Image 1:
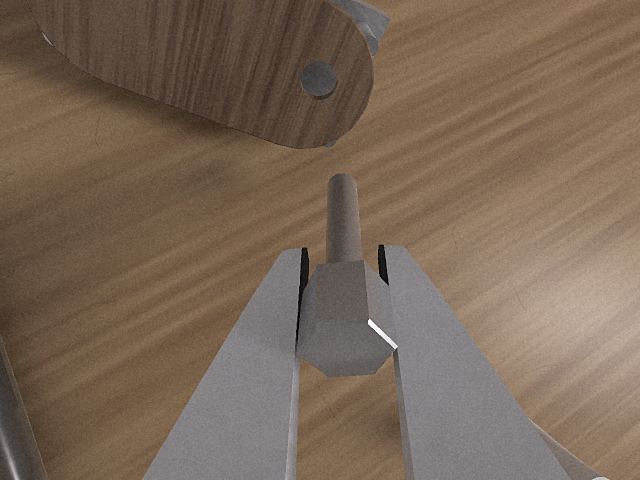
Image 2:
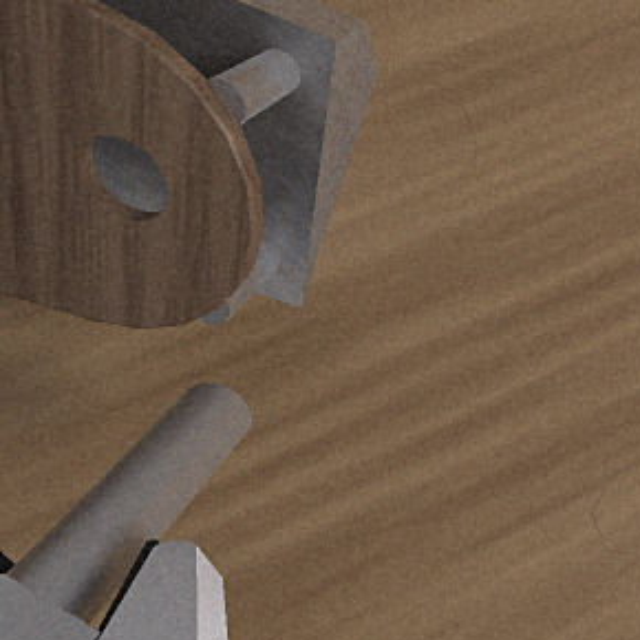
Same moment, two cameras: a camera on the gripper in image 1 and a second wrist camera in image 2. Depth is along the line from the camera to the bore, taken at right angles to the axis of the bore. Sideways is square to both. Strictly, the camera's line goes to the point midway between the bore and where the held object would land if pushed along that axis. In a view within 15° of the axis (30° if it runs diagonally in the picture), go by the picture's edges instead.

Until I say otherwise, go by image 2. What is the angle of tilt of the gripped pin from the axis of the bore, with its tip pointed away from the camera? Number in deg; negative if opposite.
-2
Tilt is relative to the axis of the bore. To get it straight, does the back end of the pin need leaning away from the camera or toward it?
Toward the camera
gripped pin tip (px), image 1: (341, 186)
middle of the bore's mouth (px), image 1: (318, 81)
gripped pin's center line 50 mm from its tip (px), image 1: (346, 337)
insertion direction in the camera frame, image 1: [-0.03, -0.62, 0.79]
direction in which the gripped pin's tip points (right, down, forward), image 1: [0.02, -0.62, 0.78]
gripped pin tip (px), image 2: (218, 410)
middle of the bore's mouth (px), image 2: (123, 179)
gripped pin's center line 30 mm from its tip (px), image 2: (72, 573)
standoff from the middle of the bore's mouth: 8.9 mm
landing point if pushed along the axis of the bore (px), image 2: (247, 375)
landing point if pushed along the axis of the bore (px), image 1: (339, 170)
